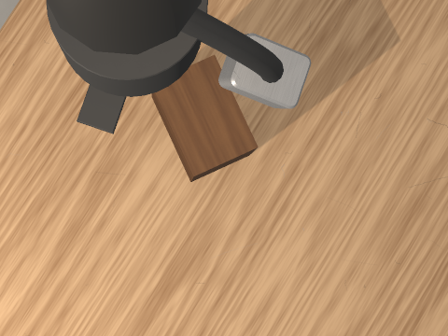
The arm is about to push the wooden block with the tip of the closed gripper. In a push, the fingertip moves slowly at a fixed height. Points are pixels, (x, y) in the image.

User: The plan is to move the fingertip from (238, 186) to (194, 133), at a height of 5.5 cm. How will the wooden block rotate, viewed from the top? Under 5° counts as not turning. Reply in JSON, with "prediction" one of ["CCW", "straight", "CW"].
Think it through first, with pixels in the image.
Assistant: In the image, it goes mostly up.
The center of mass is at (202, 120).
The push's line passes left of the center of mass.
Pushing up, left of the center of mass, turns it clockwise.
Answer: {"prediction": "CW"}
